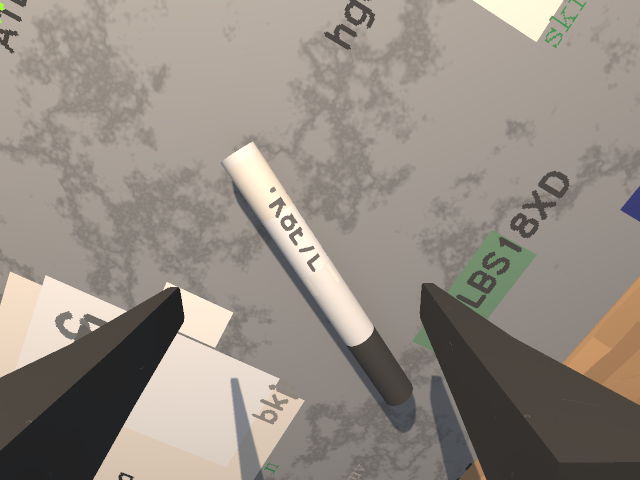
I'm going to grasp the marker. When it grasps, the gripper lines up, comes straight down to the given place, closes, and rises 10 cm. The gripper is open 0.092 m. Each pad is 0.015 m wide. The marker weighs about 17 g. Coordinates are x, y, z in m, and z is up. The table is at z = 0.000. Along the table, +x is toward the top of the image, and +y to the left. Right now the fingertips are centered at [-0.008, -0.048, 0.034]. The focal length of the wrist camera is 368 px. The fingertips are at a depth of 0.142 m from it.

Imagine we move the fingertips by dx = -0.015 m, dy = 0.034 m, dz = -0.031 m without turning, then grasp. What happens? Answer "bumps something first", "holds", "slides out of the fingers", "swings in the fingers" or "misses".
bumps something first

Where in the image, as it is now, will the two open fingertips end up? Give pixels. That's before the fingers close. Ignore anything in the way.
[138, 300] and [329, 297]

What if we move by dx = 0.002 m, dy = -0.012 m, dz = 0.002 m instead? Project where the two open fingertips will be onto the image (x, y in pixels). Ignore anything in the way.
[210, 301] and [454, 297]

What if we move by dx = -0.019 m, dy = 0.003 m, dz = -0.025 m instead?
[199, 313] and [396, 310]

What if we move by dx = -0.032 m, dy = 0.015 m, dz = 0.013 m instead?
[142, 393] and [382, 390]

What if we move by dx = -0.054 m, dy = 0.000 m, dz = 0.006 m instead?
[192, 424] and [413, 422]
